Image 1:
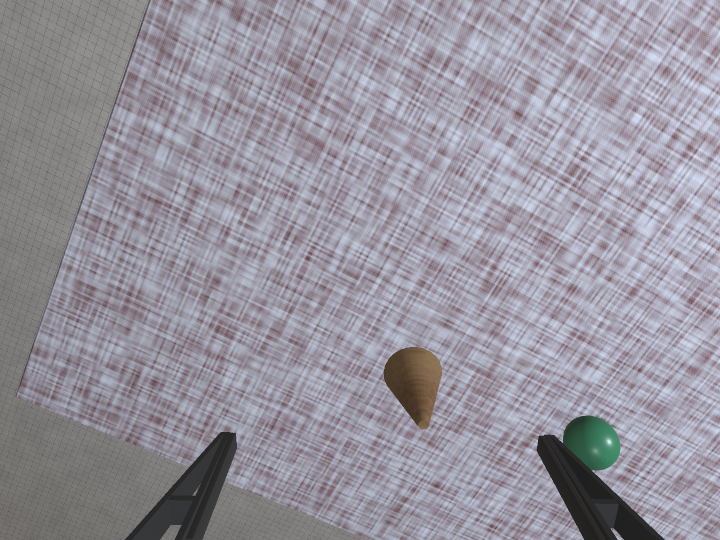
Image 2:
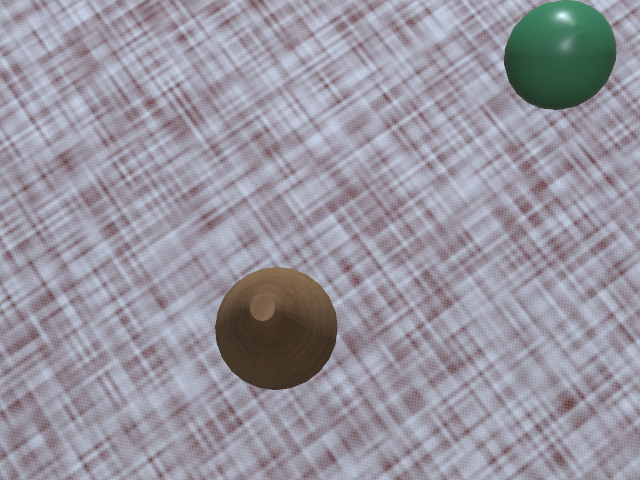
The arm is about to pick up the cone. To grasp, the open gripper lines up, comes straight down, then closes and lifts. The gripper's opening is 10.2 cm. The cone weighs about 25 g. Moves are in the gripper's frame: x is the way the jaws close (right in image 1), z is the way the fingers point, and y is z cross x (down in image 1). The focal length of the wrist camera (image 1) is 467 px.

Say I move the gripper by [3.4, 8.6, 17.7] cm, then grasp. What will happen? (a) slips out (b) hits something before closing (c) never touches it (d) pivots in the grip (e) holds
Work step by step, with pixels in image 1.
Open fingertips: [349, 384] and [484, 386]
Their height above the table: 1.3 cm
Way in: clear.
The fingers overlap it by 5.2 cm from their tips.
Width at the pads: 3.6 cm
Once gripped, the pads press on it about 15° from head-on.
Weight: about 25 g
Center of mass: [415, 386], 0.3 cm horizontally from the middle of where it's gripped
The pads can hold that.
Answer: e

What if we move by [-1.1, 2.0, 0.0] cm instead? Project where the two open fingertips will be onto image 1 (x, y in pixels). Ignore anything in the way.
[209, 488] and [499, 490]

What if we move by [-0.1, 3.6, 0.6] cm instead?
[244, 511] and [516, 513]
